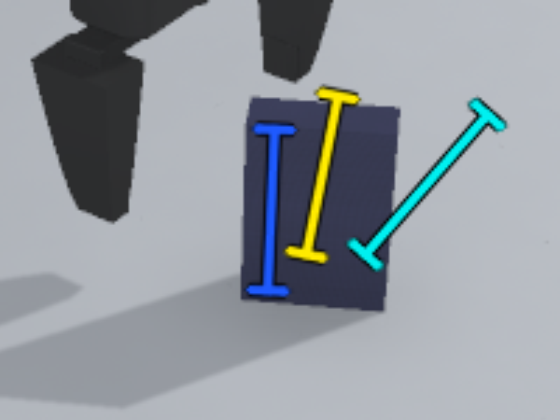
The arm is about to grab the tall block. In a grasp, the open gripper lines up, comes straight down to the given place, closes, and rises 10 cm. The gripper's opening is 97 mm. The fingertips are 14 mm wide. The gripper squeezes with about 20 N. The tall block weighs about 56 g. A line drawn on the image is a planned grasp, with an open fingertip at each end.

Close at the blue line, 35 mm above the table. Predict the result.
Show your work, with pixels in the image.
Open fingertips: (267, 290) and (274, 129)
Way in: clear.
The fingers overlap it by 38 mm from their tips.
Width at the pads: 17 mm
Once gripped, the pads press on it head-on.
Weight: about 56 g
Center of mass: (318, 206), 16 mm horizontally from the middle of where it's gripped
The pads can hold that.
Answer: It's held firmly, and lifts cleanly.
